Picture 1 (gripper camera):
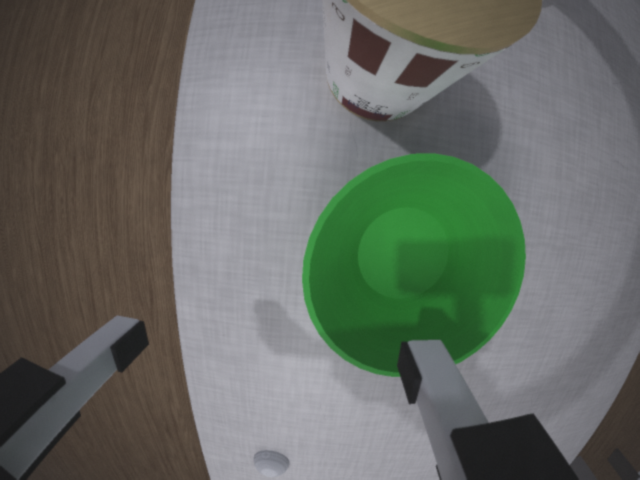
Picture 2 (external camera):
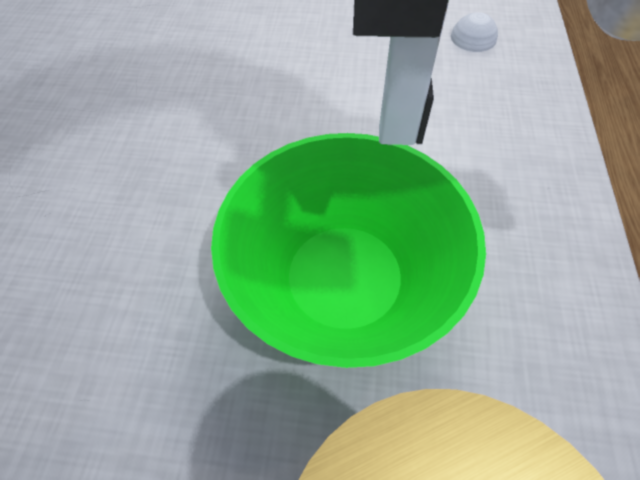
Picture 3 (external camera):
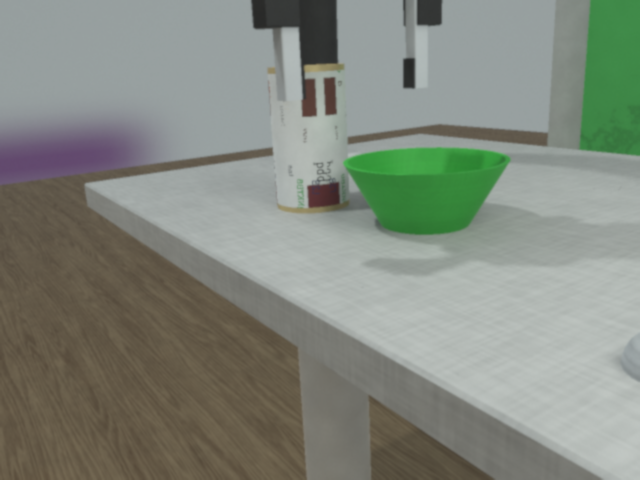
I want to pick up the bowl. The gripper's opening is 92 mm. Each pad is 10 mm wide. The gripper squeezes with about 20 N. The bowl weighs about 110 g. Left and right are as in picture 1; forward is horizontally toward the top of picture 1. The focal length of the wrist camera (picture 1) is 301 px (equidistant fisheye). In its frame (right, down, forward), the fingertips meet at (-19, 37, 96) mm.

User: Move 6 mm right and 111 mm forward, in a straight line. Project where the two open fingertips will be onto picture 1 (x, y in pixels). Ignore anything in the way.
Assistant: (145, 24) and (425, 11)

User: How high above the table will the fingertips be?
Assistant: 104 mm

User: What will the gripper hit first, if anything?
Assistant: The can

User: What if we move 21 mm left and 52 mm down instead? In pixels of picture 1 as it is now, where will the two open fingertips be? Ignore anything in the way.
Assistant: (165, 282) and (335, 293)

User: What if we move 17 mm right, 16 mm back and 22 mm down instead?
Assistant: (212, 343) and (423, 353)

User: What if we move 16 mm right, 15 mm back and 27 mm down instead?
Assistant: (213, 336) and (418, 346)

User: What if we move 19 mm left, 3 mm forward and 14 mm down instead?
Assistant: (128, 307) and (343, 328)
